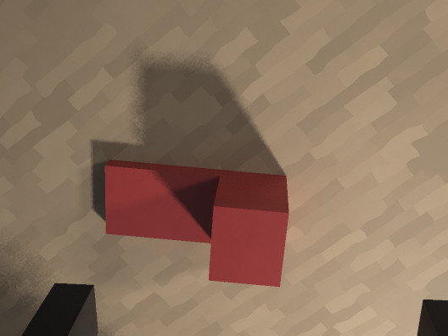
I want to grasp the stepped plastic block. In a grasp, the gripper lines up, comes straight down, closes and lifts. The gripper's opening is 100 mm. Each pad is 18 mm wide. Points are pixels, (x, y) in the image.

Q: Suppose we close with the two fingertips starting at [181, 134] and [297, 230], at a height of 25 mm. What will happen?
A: It slips out as the fingers close.
